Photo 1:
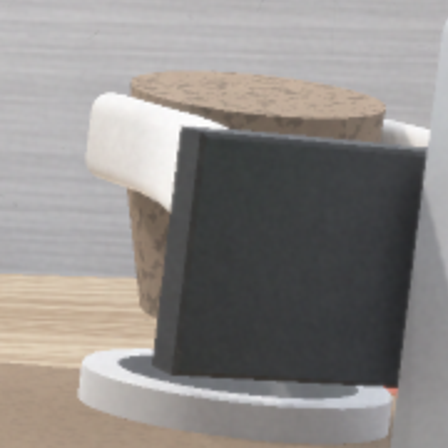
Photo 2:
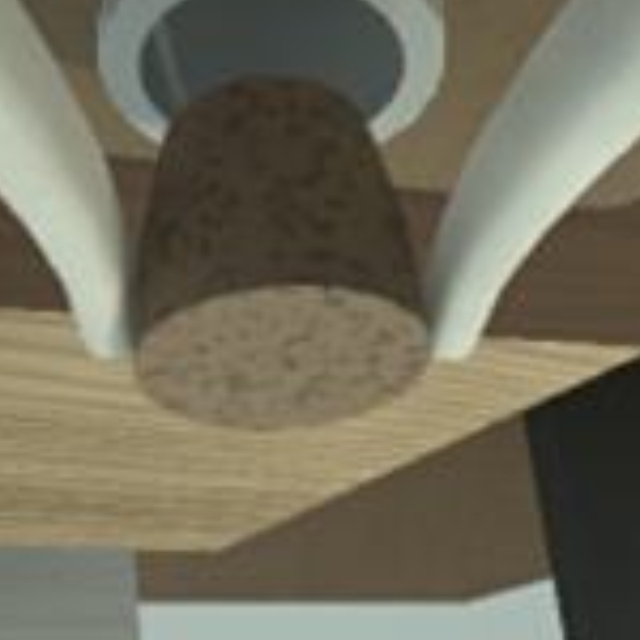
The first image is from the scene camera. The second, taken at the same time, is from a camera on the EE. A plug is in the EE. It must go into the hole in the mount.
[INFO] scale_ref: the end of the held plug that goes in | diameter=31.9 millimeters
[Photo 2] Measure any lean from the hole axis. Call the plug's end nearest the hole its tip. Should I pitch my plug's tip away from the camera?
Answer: No.

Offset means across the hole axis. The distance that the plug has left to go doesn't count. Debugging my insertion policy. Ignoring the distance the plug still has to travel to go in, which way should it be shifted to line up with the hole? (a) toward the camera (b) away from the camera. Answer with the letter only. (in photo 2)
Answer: a

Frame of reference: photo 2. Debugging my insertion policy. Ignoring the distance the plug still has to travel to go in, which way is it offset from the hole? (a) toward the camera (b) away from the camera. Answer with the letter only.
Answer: b

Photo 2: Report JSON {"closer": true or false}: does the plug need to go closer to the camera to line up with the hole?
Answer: {"closer": true}

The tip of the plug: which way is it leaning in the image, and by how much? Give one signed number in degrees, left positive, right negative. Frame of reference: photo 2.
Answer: 3°

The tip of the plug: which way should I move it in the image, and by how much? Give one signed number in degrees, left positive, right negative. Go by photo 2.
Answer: -3°

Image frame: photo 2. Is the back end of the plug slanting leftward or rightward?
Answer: It slants rightward.

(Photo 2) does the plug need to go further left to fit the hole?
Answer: no

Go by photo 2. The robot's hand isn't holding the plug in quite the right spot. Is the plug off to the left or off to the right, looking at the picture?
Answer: It's off to the left.
